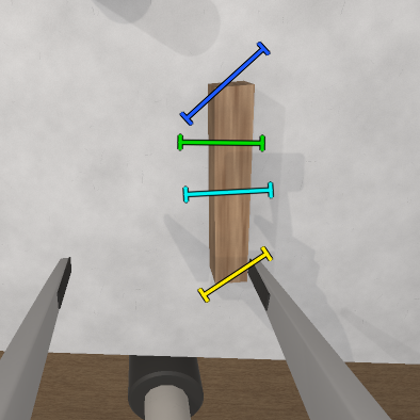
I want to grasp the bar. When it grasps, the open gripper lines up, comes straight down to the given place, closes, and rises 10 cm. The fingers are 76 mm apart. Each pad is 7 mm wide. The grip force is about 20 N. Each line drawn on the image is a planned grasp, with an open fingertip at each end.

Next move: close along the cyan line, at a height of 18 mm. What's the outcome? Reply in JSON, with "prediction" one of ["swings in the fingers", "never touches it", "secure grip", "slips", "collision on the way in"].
{"prediction": "secure grip"}
